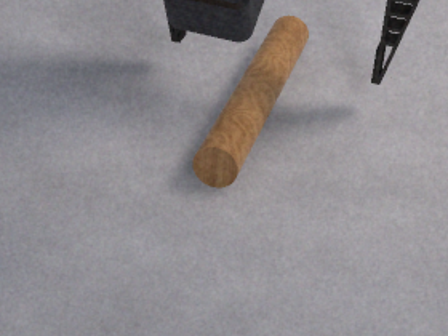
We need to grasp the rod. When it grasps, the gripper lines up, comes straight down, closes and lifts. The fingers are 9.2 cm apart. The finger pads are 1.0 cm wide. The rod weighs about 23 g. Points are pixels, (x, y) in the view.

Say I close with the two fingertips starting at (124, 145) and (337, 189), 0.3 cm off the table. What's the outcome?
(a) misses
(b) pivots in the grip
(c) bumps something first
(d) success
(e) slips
d
